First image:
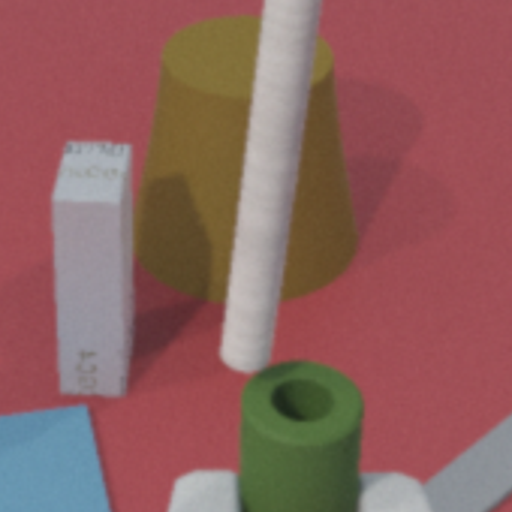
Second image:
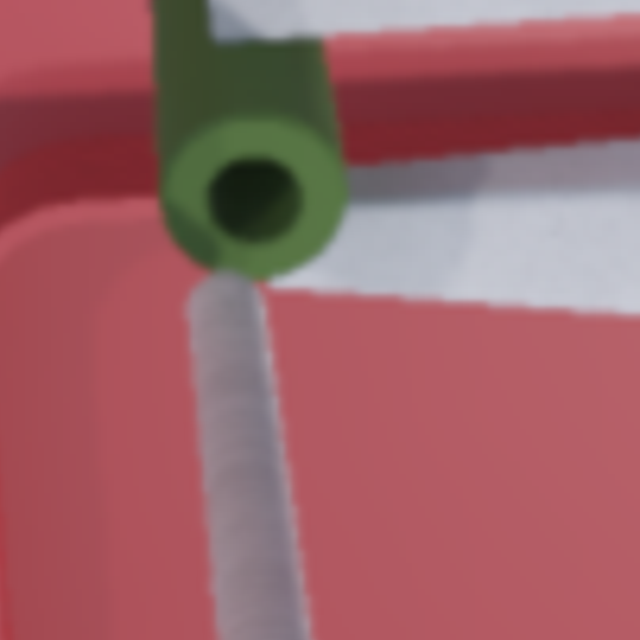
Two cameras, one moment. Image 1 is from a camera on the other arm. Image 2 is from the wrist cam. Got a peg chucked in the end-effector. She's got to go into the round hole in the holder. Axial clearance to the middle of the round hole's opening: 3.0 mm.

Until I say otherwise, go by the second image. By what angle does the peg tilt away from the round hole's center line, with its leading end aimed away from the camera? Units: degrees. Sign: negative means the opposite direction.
5

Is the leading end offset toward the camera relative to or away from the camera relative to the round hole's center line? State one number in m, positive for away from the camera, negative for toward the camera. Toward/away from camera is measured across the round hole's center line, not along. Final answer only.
0.0053

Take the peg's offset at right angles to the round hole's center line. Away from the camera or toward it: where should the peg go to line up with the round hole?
Toward it
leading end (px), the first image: (245, 354)
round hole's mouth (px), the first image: (302, 398)
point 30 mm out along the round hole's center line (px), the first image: (317, 118)
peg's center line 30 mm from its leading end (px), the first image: (283, 76)
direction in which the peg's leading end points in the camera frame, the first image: [-0.08, 0.87, 0.48]
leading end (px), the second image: (225, 307)
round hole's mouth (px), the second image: (253, 200)
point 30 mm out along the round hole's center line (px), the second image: (282, 479)
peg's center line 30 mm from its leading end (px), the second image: (255, 563)
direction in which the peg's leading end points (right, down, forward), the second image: [0.00, -0.27, 0.96]
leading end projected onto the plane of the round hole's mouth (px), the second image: (223, 282)
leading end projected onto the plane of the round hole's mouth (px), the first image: (245, 379)
